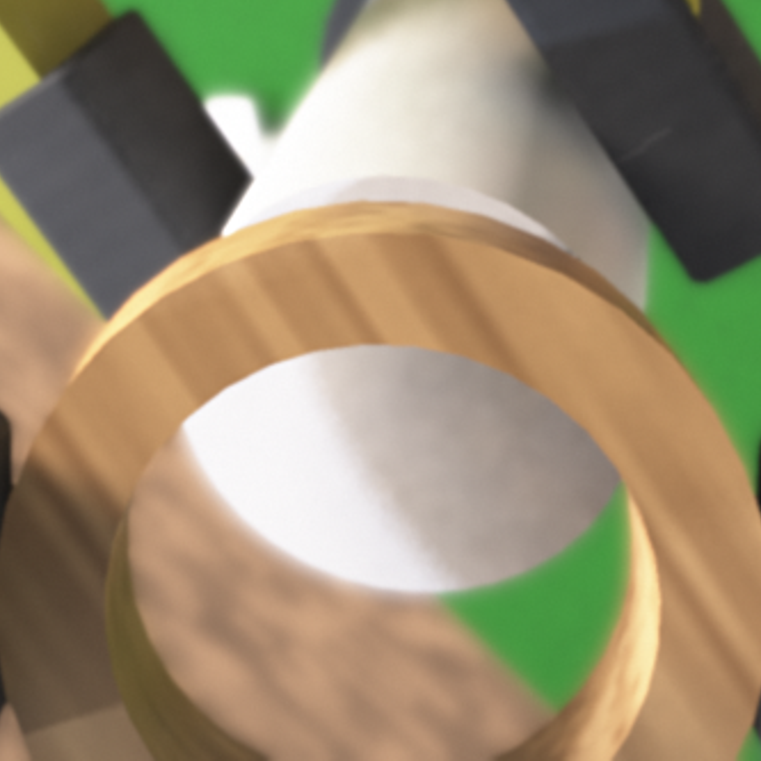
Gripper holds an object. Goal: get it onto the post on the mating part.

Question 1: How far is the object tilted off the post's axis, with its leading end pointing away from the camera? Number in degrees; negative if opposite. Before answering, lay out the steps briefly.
Leading end at x=379, y=545
10 mm back along its center line: x=381, y=625
If it were straight, that would be at x=343, y=667
The difference has a component of 46.3 px nearer to the camera
At about 17.65 px/mm, that's 46.3 / 17.65 = 2.6 mm
Its tail end leans asin(2.6 / 10) = 15° that way, so its leading end points further from the camera
Answer: 15
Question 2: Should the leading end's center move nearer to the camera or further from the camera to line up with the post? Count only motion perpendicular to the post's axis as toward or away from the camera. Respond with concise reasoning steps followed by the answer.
Leading end at x=379, y=545, post at x=400, y=393
Gap along the axis ≈ 5.8 mm
Pushed straight on, it lands at x=397, y=486
Its miss has a component of 88.8 px further from the camera
Scale that way ≈ 15.96 px/mm
Offset = 88.8 / 15.96 = 5.6 mm
Answer: Nearer
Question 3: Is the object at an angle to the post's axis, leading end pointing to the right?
No
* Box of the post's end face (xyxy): [173, 177, 637, 592]
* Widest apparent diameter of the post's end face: 472 px
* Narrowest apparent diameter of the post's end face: 407 px
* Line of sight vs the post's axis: 30°
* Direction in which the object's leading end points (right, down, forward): [0.02, -0.14, 0.99]
